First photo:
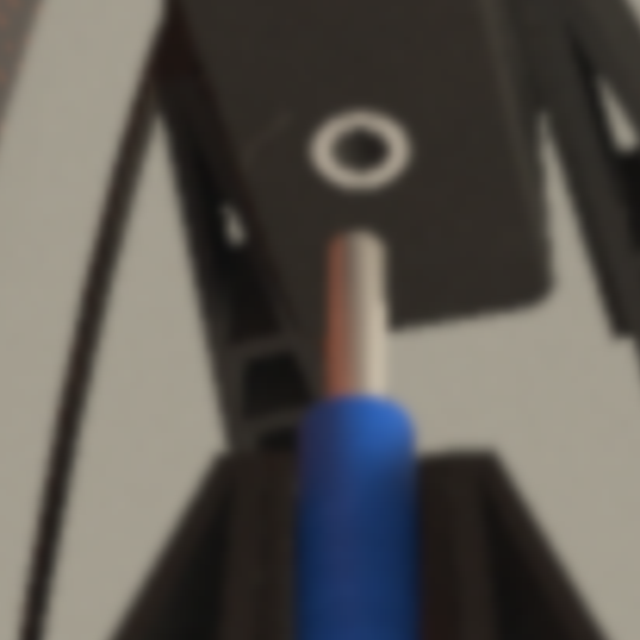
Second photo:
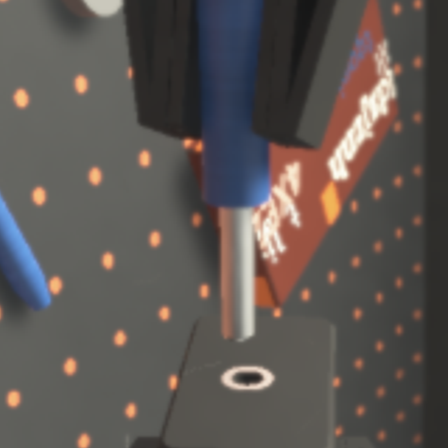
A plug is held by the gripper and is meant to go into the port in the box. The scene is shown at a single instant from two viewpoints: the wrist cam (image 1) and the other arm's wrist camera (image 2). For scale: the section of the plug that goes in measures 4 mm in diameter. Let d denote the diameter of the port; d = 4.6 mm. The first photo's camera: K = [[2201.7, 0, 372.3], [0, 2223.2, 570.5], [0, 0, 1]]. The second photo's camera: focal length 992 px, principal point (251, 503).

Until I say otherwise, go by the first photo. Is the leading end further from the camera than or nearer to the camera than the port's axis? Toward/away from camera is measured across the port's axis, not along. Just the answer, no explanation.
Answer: Further
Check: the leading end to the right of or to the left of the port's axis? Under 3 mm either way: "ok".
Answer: ok
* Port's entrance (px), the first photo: (360, 150)
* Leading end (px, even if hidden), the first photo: (355, 247)
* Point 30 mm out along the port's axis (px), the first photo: (363, 459)
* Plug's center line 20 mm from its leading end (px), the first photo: (356, 456)
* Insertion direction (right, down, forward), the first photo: [-0.01, -0.79, 0.61]
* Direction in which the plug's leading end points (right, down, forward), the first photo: [-0.01, -0.79, 0.61]
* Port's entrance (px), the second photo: (247, 378)
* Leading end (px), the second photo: (237, 336)
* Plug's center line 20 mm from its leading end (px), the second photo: (236, 181)
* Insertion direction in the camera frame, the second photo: [0.00, 0.83, 0.56]
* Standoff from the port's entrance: 7.3 mm
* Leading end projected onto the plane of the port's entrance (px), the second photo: (238, 386)
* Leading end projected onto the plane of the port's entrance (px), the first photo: (354, 178)
